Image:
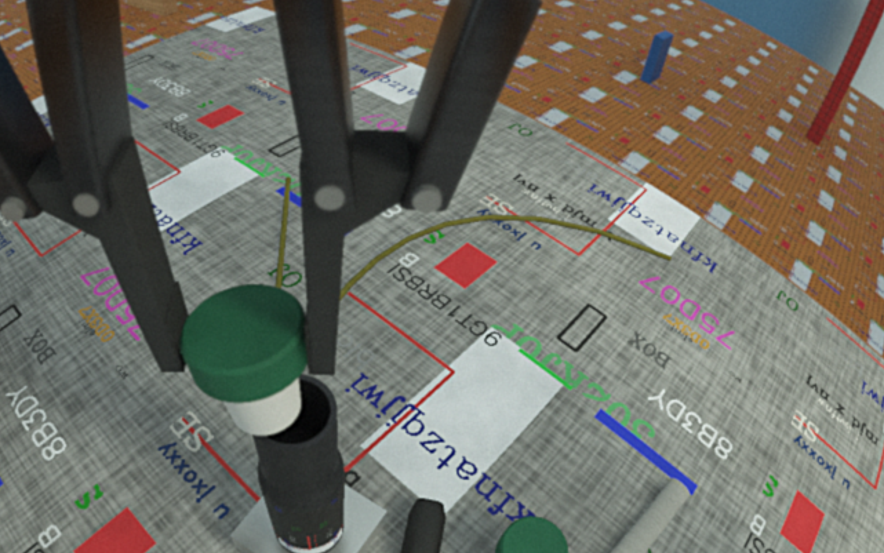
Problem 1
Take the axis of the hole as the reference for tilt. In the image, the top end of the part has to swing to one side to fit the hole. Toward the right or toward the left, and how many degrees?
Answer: Toward the right, 4°

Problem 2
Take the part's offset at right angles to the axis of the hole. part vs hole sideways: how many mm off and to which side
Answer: 6.8 mm, left

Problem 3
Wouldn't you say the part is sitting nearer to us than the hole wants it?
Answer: Yes

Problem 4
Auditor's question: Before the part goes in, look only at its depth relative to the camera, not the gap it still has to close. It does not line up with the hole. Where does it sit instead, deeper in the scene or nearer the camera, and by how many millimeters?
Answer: Nearer the camera, 4.5 mm

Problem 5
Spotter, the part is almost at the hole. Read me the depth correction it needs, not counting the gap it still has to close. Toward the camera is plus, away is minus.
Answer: -4.5 mm

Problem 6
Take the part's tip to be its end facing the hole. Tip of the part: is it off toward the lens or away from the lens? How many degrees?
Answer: Toward the lens, 7°

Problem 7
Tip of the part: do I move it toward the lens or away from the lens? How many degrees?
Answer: Away from the lens, 7°
